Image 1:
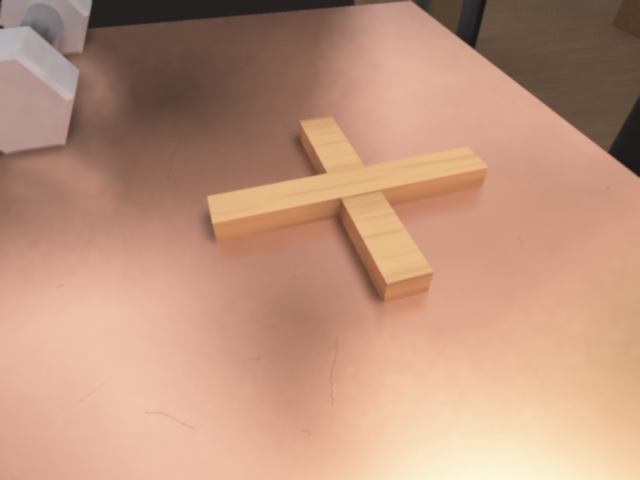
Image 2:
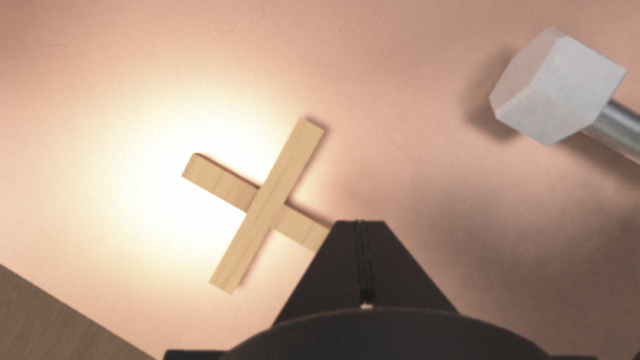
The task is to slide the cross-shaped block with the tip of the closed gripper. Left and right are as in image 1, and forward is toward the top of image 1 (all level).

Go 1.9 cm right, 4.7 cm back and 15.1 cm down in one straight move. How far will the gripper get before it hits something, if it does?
About 11.5 cm
